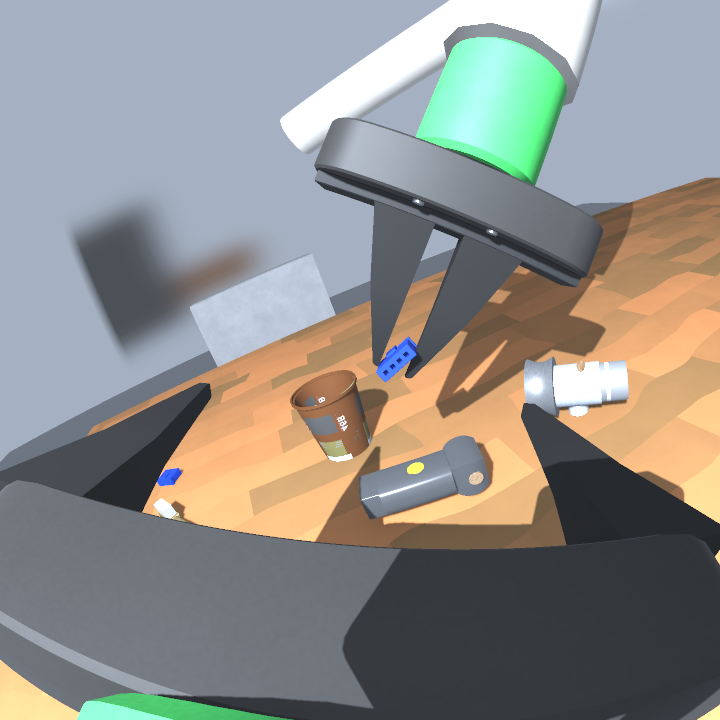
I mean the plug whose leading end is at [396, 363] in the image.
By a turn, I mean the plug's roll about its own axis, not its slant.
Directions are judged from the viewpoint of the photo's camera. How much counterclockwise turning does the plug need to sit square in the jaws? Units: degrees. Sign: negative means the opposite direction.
25
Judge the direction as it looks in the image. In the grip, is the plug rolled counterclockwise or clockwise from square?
Clockwise
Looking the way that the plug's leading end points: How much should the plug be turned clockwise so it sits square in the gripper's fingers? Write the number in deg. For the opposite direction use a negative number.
25
